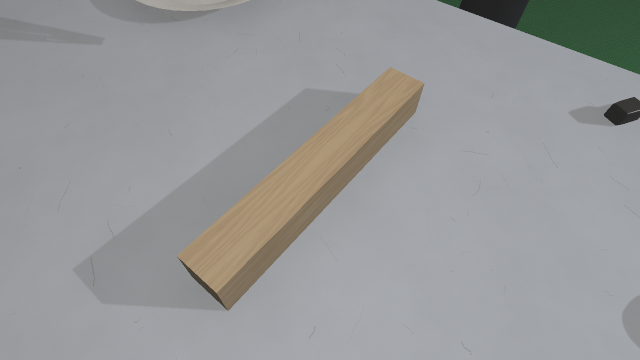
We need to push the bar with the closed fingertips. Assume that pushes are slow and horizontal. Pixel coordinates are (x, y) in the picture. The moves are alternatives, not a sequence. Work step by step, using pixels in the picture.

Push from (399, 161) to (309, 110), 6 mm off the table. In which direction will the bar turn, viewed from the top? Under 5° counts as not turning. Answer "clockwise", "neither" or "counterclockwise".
Center of mass: (323, 167)
Looking along the push, its line passes 45 mm right of the center of mass.
Pushing on the right turns it counterclockwise.
Answer: counterclockwise

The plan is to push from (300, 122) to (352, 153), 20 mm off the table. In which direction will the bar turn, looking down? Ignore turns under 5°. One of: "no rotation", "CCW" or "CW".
Center of mass: (323, 167)
Looking along the push, its line passes 19 mm left of the center of mass.
Pushing on the left turns it clockwise.
Answer: CW

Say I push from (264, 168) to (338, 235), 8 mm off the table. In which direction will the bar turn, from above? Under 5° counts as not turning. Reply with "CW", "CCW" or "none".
Center of mass: (323, 167)
Looking along the push, its line passes 27 mm right of the center of mass.
Pushing on the right turns it counterclockwise.
Answer: CCW

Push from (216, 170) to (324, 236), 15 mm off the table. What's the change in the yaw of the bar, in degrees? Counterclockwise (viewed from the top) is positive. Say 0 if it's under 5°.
Center of mass: (323, 167)
Looking along the push, its line passes 43 mm right of the center of mass.
Pushing on the right turns it counterclockwise.
Answer: 29

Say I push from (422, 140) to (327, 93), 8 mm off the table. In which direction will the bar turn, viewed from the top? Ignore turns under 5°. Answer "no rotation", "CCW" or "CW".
Center of mass: (323, 167)
Looking along the push, its line passes 70 mm right of the center of mass.
Pushing on the right turns it counterclockwise.
Answer: CCW
